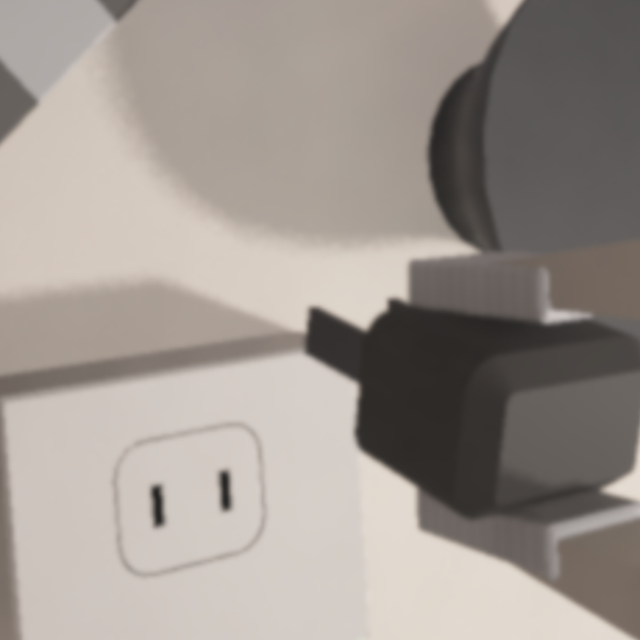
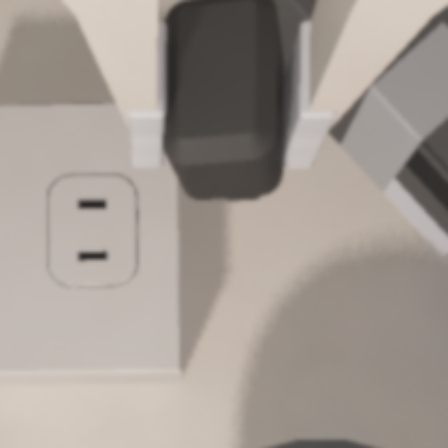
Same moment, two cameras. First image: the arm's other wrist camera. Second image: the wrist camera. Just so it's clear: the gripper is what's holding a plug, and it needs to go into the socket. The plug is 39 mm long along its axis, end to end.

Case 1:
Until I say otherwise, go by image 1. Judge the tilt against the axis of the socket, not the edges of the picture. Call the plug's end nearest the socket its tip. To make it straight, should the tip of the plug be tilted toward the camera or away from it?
The tip should be tilted 5° away from the camera.
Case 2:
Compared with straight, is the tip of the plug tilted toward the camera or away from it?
The tip is tilted 5° toward the camera.
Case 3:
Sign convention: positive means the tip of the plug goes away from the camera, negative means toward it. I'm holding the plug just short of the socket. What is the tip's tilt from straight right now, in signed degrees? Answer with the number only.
-5
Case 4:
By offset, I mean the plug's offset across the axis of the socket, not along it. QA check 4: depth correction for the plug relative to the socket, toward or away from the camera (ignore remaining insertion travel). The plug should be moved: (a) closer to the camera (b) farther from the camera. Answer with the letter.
b
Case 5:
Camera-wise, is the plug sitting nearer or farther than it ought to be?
nearer
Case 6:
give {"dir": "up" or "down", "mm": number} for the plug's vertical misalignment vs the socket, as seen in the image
{"dir": "up", "mm": 30.5}
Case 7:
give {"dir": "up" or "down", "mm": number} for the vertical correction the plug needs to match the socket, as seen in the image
{"dir": "down", "mm": 30.5}
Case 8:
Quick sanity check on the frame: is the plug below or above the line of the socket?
Above
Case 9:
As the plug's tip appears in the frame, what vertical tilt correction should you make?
Tip tilted down
